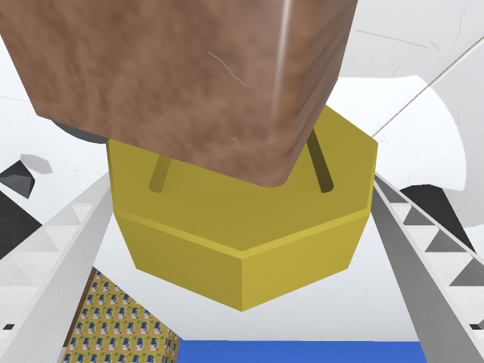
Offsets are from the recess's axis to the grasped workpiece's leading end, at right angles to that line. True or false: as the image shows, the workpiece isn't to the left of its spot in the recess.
False
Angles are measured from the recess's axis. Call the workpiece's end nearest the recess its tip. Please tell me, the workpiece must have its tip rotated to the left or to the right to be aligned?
To the right.
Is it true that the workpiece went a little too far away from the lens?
No
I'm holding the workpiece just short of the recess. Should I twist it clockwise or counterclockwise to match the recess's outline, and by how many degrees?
Counterclockwise, 24 degrees.
